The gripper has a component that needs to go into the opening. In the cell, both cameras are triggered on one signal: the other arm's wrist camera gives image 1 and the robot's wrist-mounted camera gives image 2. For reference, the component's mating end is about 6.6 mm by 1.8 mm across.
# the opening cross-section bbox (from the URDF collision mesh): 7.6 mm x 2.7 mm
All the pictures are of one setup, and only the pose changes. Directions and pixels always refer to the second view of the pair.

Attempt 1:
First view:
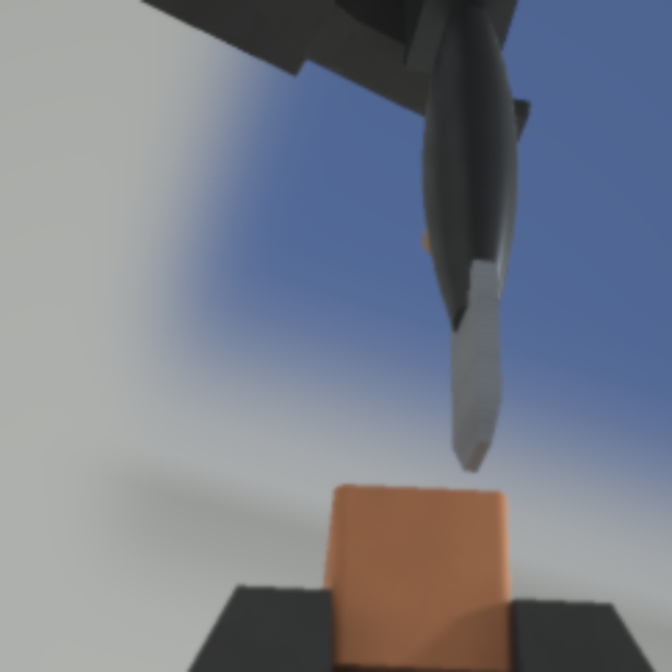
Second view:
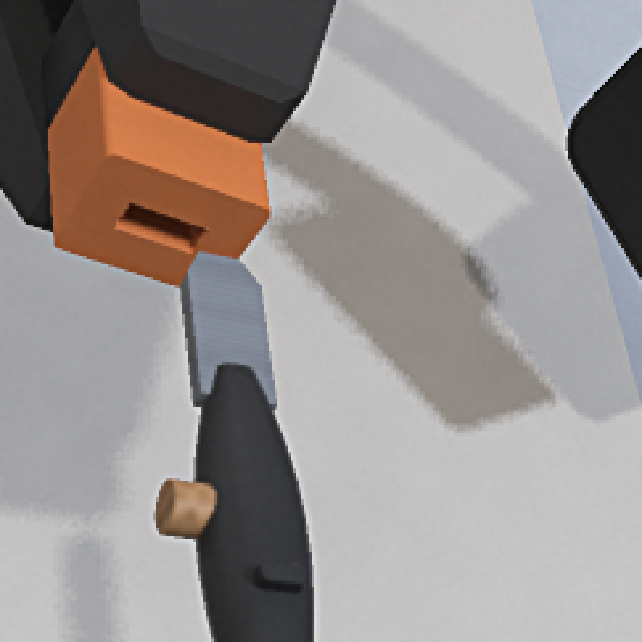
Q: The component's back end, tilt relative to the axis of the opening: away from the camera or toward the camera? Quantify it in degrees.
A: 0°

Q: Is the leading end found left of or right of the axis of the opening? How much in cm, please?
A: 0.4 cm right

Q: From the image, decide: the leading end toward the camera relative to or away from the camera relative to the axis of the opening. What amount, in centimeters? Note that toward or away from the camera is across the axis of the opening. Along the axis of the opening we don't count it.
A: 0.3 cm toward

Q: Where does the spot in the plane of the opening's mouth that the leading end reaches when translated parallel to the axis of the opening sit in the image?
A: (209, 198)

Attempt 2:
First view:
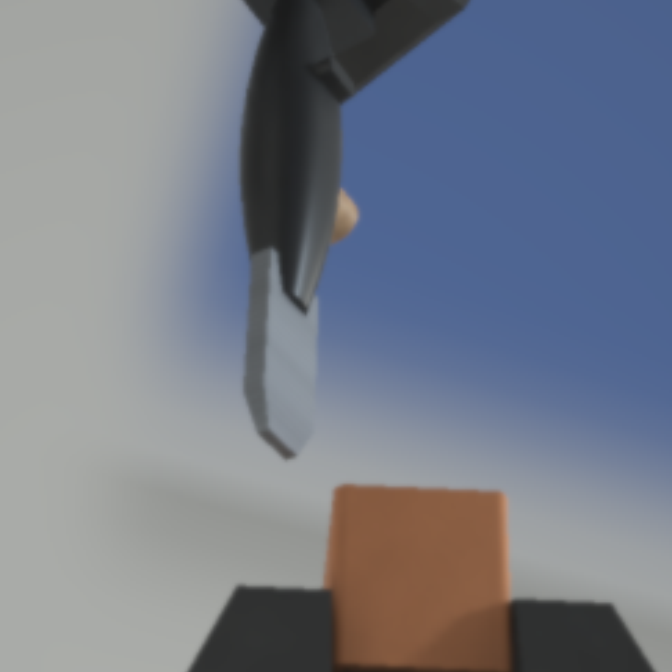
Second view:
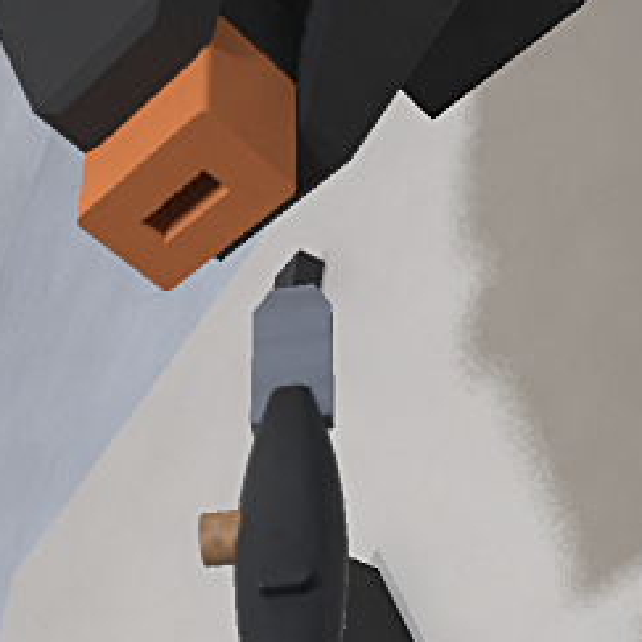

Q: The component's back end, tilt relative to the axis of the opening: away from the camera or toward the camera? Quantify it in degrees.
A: 0°

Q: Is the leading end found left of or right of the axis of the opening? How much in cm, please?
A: 1.0 cm right

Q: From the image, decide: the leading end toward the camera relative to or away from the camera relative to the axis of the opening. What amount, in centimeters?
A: 0.4 cm away

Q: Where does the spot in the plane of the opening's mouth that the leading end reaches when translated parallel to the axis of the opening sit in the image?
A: (293, 243)

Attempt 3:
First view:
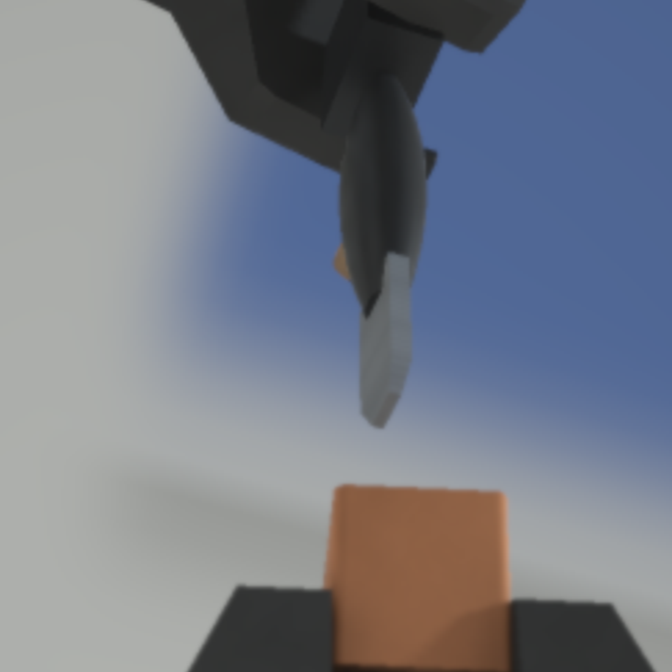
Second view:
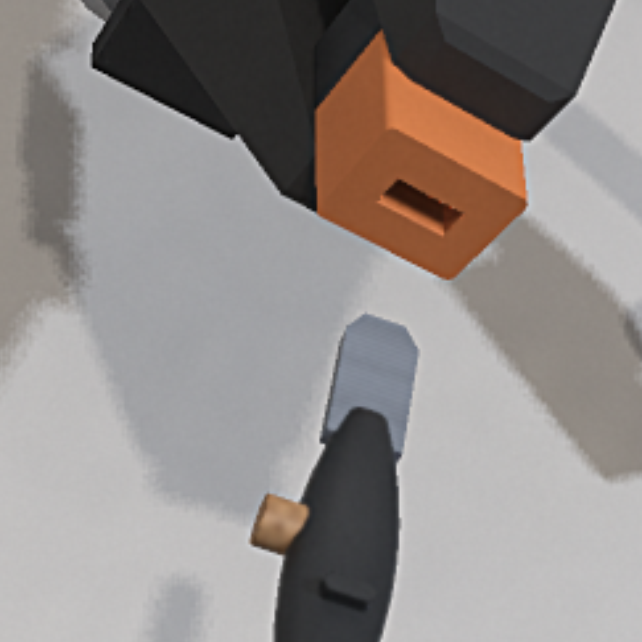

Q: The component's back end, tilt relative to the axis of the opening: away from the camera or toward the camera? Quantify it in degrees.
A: 7° toward

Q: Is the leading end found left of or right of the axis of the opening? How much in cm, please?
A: 0.4 cm left

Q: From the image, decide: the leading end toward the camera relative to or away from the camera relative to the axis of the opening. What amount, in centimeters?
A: 0.2 cm toward

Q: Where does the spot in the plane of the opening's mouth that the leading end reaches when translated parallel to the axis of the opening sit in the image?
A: (378, 199)

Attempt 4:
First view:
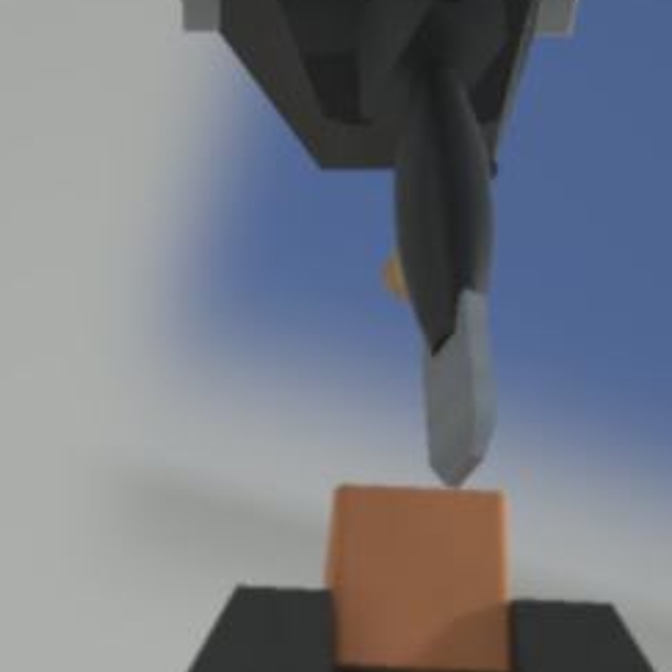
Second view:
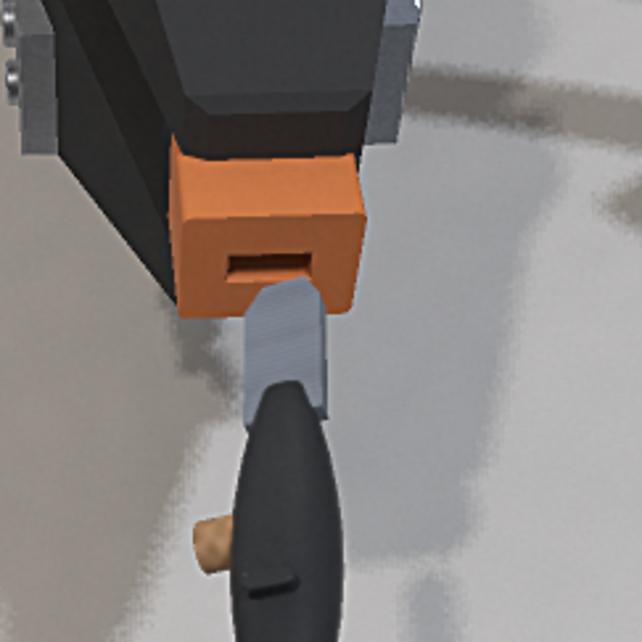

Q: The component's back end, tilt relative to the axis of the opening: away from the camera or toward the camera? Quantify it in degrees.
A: 1° away

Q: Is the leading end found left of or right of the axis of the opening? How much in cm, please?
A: 0.1 cm right

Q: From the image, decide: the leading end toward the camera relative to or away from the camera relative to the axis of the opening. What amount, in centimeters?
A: 0.4 cm toward

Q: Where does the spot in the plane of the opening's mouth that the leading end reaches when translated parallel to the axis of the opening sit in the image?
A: (276, 231)
